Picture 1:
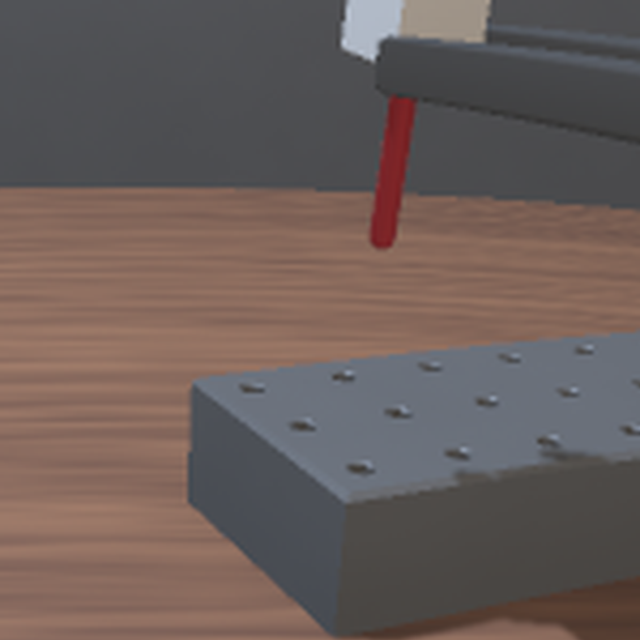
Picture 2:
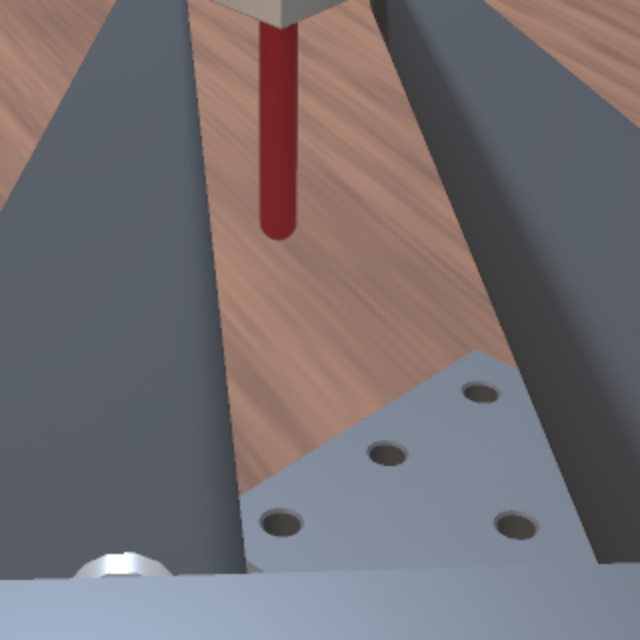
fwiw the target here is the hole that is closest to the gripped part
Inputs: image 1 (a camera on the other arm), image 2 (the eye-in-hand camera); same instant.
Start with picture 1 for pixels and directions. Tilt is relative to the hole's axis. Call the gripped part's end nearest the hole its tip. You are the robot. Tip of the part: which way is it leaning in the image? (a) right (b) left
b
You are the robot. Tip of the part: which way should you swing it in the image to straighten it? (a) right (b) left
a
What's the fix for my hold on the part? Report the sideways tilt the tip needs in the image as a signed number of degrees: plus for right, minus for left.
4.0°
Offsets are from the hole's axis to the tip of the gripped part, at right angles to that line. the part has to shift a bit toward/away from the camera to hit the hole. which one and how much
away, 0.6 mm
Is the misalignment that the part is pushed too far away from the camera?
No
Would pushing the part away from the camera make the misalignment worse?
No
